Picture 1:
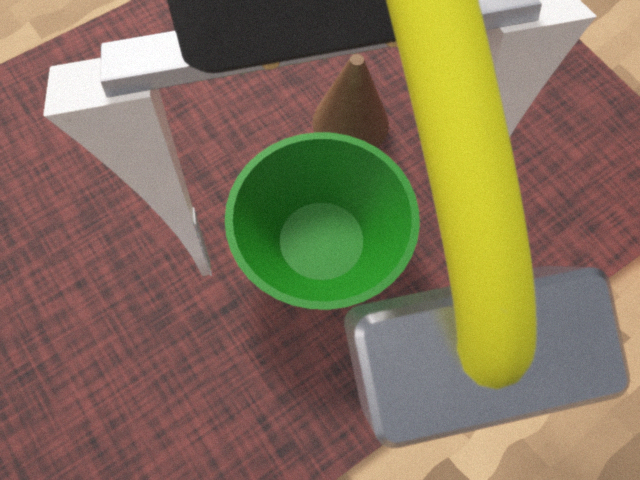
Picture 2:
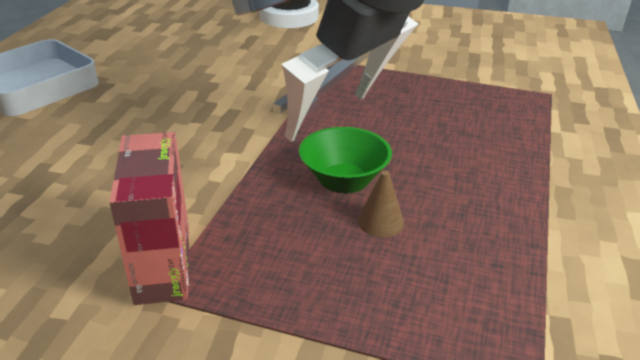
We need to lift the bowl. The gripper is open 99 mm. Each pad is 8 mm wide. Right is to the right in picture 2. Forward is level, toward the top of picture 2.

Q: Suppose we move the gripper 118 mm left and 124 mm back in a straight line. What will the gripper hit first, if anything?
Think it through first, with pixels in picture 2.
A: Path of the gripper's tip: (326, 116) to (172, 195)
Height above the table: 59 mm to 59 mm
After 111 mm, a finger hits the box at (179, 189).
Answer: The box
